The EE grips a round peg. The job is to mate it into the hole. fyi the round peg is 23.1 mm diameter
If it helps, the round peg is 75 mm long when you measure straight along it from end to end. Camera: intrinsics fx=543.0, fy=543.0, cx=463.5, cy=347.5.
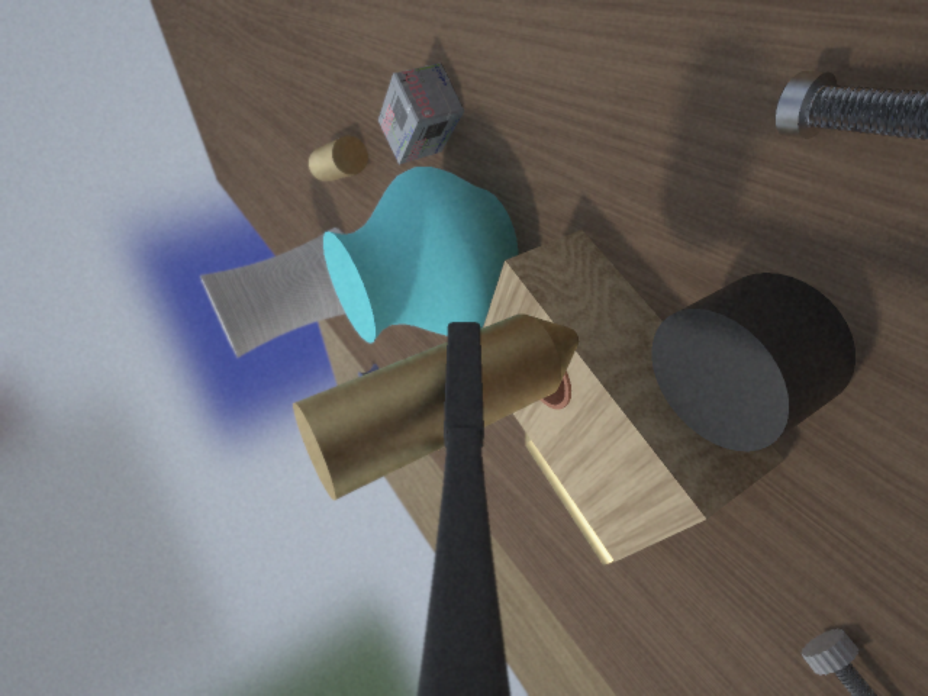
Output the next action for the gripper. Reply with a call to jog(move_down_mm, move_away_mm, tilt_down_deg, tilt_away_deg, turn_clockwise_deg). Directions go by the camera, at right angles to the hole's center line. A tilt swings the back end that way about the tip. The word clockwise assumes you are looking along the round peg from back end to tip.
jog(5.9, 39.0, 2, 3, 0)
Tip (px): (571, 337)
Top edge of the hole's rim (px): (526, 344)
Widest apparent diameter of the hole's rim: 68 px
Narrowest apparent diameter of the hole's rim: 32 px
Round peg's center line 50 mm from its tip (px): (412, 407)
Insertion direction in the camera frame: [0.84, -0.39, 0.38]
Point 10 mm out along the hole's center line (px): (519, 386)
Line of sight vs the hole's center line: 62°
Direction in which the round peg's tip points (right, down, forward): [0.84, -0.34, 0.42]
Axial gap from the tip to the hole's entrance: 8 mm
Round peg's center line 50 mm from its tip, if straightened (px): (413, 416)
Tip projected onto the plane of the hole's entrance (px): (592, 327)
